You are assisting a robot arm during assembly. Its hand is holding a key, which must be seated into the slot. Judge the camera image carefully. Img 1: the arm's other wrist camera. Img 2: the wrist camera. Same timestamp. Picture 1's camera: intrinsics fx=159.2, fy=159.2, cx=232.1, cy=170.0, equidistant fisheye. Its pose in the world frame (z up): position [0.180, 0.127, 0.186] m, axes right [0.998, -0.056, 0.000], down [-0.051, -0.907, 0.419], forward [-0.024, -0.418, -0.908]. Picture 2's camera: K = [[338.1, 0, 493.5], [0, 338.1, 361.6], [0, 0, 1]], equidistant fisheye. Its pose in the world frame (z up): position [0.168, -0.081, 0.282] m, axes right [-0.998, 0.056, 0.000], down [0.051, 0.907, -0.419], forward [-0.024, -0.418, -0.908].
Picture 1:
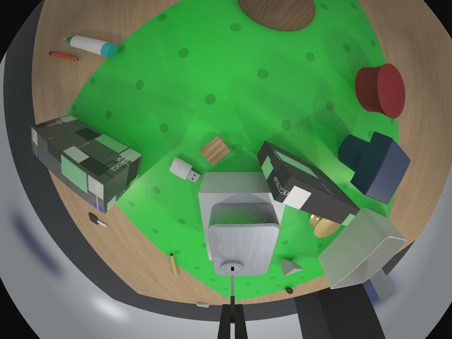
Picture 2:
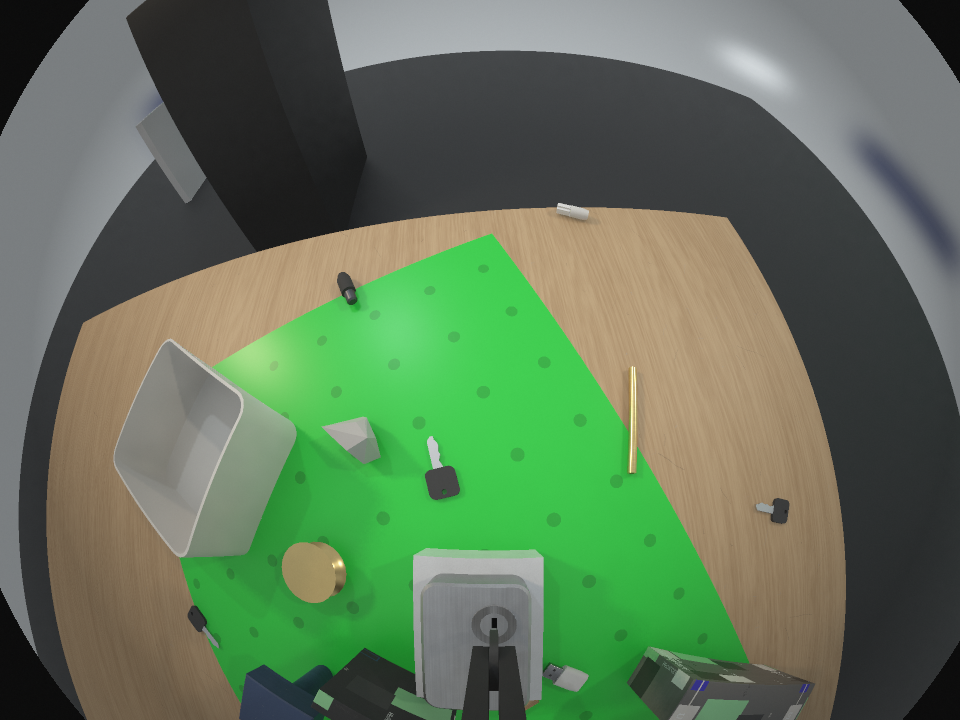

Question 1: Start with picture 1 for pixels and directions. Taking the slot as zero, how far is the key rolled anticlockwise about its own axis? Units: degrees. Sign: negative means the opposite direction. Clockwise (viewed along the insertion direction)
0

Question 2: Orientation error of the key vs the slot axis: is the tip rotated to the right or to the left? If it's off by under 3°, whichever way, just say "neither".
neither

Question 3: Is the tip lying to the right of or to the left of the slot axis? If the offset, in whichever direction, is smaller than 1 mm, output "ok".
ok
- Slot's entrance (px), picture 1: [232, 268]
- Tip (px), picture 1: [232, 275]
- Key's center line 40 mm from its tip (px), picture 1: [232, 314]
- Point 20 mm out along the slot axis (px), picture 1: [232, 286]
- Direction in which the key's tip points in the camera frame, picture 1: [0.00, -0.42, 0.91]
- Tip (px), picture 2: [493, 630]
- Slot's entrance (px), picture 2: [494, 625]
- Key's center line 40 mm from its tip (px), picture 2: [493, 663]
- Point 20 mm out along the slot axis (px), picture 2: [494, 639]
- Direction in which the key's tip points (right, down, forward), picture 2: [0.00, 0.42, 0.91]
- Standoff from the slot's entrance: 7.8 mm
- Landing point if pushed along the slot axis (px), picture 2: [493, 625]
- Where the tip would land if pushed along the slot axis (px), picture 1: [232, 268]
